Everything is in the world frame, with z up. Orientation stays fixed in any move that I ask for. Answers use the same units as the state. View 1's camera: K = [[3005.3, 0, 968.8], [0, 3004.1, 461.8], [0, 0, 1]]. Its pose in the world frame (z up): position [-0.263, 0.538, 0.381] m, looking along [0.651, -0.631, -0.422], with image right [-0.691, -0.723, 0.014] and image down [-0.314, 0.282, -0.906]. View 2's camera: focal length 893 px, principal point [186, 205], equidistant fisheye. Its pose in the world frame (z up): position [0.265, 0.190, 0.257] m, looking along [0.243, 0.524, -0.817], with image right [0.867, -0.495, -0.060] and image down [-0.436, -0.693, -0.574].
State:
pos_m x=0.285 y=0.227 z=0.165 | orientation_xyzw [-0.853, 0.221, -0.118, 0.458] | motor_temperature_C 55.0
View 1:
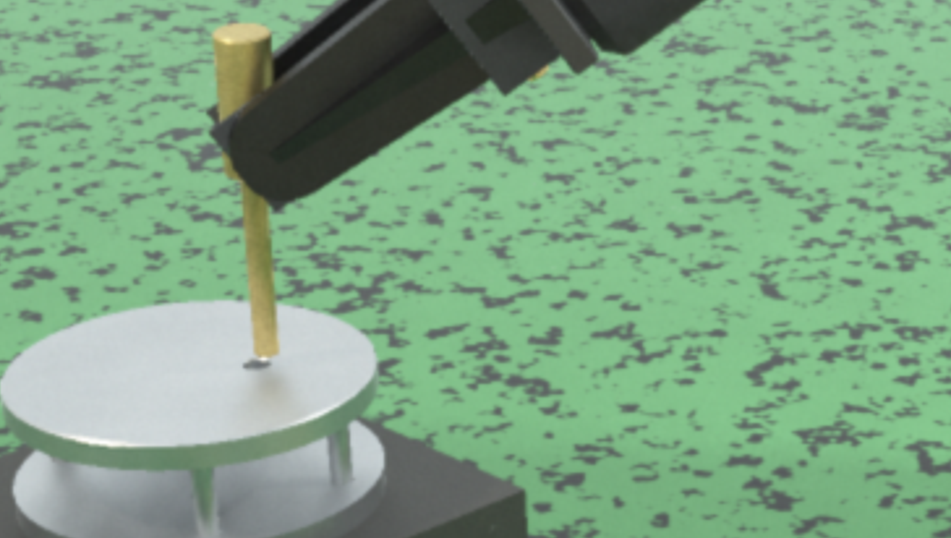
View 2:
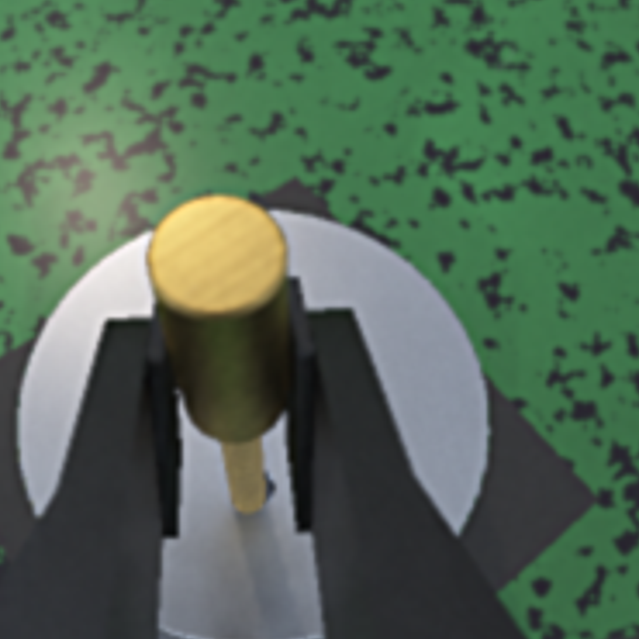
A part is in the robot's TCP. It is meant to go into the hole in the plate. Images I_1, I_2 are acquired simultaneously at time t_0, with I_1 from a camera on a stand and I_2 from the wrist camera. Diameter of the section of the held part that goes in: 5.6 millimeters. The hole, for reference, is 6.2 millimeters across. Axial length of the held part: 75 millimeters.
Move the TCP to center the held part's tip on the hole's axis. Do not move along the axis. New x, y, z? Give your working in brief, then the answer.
Now at x=0.285 y=0.227 z=0.165
Move by x=0.002 y=0.002 z=0.000
x: 0.285 + 0.002 = 0.287
y: 0.227 + 0.002 = 0.229
z: 0.165 + 0.000 = 0.165
Answer: x=0.287 y=0.229 z=0.165
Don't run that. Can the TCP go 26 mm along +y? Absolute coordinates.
x=0.285 y=0.253 z=0.165
